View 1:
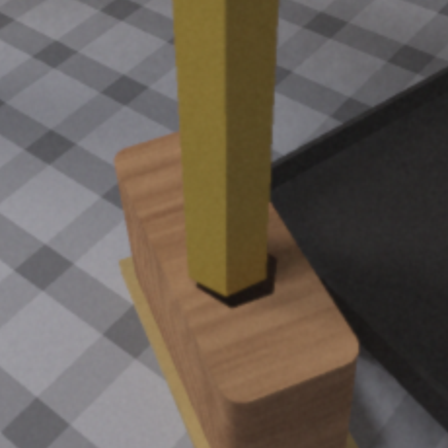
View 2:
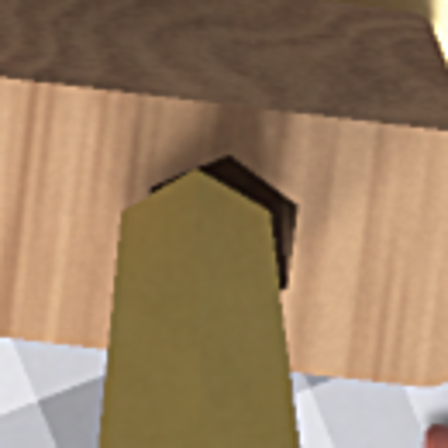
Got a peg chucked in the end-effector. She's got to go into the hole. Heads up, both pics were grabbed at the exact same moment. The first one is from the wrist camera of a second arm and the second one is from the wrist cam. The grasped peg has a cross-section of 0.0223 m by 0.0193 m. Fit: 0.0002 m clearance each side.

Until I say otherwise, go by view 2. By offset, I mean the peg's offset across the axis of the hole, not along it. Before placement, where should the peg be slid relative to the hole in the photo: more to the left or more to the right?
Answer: It should be slid more to the right.

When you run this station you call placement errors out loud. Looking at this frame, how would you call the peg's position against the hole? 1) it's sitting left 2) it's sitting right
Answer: 1

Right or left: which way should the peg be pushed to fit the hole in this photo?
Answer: It should be pushed to the right.

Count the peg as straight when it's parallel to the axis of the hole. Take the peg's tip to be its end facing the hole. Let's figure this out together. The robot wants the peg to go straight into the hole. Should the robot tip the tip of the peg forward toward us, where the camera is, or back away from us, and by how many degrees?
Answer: Forward toward us, 2 degrees.

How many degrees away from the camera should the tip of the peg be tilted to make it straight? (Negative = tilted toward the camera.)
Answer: -2°

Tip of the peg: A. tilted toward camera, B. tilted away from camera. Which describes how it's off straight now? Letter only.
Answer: B

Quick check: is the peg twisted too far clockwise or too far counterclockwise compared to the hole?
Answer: counterclockwise

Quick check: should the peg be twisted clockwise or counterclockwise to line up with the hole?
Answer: clockwise

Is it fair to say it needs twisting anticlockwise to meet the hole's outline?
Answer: No

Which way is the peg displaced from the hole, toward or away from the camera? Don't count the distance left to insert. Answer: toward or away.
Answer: away
